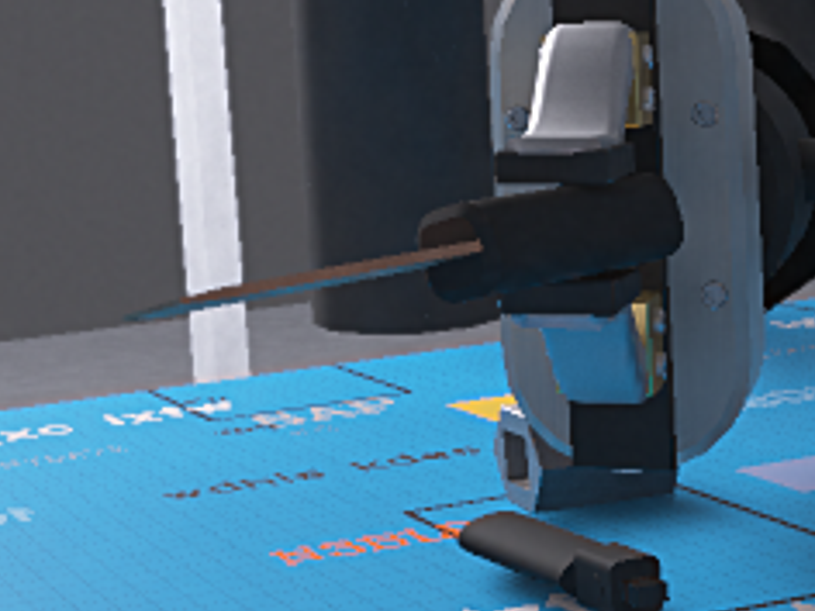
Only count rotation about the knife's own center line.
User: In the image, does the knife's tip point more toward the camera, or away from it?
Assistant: toward
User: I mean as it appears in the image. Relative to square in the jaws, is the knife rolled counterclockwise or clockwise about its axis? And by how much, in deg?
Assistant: counterclockwise, 15°
